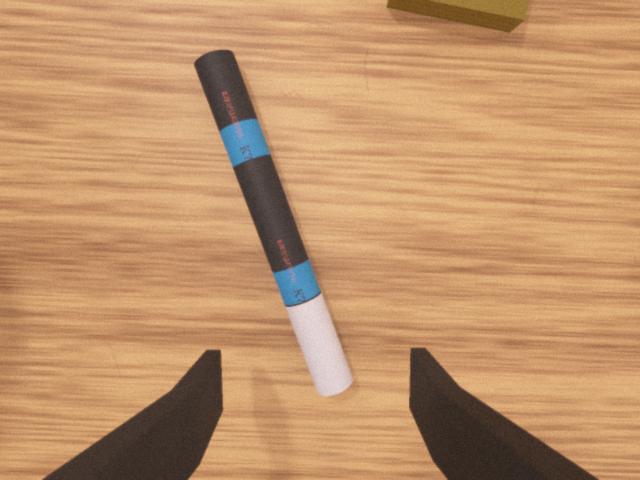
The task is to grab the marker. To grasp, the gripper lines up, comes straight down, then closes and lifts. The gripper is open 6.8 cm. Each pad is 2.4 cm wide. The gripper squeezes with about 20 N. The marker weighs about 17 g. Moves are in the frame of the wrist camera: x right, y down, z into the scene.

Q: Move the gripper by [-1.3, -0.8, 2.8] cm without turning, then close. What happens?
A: It's held firmly, and lifts cleanly.

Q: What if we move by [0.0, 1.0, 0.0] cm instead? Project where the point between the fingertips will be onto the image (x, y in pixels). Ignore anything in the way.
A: [316, 408]

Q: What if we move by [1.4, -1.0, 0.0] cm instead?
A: [355, 352]

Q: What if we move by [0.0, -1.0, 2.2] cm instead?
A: [316, 335]

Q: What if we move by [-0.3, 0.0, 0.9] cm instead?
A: [308, 372]
